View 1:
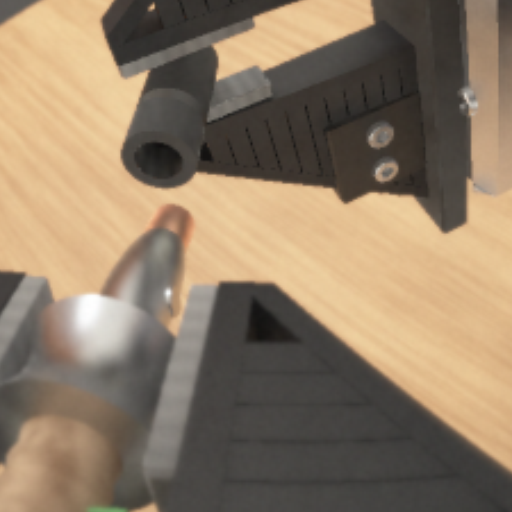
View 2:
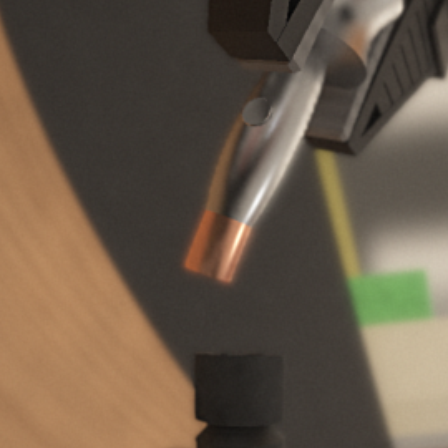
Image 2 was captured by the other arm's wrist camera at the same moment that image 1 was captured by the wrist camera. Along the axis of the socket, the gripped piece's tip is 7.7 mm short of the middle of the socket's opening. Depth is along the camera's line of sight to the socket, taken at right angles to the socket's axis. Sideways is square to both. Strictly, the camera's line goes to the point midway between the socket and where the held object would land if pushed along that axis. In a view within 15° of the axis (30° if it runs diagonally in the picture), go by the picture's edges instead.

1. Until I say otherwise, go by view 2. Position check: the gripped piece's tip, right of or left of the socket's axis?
left
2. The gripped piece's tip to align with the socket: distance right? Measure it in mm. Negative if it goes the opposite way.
3.7
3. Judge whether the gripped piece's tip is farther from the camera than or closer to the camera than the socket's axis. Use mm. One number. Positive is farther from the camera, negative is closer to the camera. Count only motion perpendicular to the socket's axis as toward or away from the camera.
-0.9
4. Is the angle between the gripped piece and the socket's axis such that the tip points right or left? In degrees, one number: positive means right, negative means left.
-17
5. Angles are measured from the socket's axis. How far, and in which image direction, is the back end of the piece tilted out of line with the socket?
17° to the right
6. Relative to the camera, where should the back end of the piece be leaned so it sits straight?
Away from the camera
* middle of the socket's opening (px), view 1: (158, 160)
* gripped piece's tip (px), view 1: (173, 223)
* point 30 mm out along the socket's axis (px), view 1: (103, 383)
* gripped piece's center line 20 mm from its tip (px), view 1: (125, 327)
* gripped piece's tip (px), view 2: (206, 275)
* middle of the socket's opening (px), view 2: (239, 353)
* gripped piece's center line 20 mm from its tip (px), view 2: (285, 95)
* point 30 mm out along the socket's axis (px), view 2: (263, 85)
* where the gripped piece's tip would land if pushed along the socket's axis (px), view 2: (203, 352)
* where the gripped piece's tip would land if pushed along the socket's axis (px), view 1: (183, 176)
